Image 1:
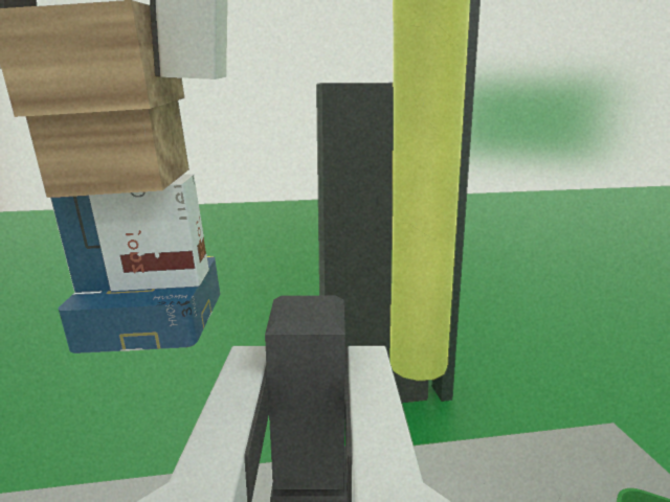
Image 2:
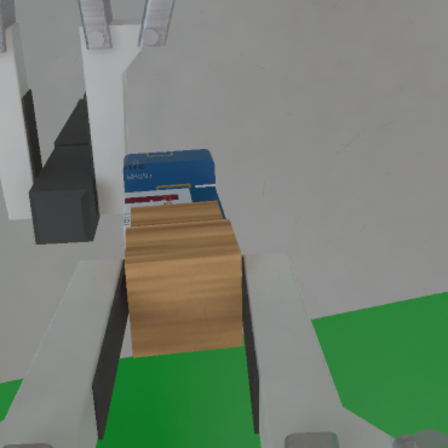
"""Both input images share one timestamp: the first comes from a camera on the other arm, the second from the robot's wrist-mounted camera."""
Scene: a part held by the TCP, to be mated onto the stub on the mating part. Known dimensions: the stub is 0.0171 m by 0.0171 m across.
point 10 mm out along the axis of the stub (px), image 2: (53, 235)
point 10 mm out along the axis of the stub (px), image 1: (305, 267)
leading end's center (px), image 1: (152, 320)
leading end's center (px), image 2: (169, 191)
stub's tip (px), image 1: (306, 308)
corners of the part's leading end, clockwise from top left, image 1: (116, 298), (222, 292), (195, 347), (66, 354)

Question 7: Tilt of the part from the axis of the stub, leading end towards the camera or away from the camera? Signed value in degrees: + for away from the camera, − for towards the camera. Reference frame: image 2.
1

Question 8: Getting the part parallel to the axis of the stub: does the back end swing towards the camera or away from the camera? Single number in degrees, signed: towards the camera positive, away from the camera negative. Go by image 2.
-1
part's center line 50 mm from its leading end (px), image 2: (182, 280)
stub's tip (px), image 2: (60, 220)
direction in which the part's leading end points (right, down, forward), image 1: [0.06, 0.94, 0.35]
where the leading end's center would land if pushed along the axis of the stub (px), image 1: (152, 324)
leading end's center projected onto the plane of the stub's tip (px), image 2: (169, 190)
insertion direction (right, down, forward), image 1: [0.00, 0.94, 0.35]

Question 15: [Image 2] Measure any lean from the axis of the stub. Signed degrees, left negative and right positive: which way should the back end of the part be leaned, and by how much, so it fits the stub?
-3°

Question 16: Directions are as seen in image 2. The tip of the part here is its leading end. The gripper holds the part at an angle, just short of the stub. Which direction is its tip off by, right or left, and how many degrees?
Left, 3 degrees
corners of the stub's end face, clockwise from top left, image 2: (34, 200), (80, 198), (85, 239), (40, 241)
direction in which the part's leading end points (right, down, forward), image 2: [-0.13, -0.33, 0.94]

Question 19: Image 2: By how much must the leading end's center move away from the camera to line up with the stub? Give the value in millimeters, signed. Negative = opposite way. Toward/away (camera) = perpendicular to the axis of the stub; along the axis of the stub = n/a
16

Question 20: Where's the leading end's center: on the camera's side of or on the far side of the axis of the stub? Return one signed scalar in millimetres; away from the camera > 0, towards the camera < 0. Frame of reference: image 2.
-16

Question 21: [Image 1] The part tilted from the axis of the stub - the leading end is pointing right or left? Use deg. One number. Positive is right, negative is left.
3

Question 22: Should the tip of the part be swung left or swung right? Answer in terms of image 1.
It should be swung left.

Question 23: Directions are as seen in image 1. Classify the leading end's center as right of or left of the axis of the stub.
left
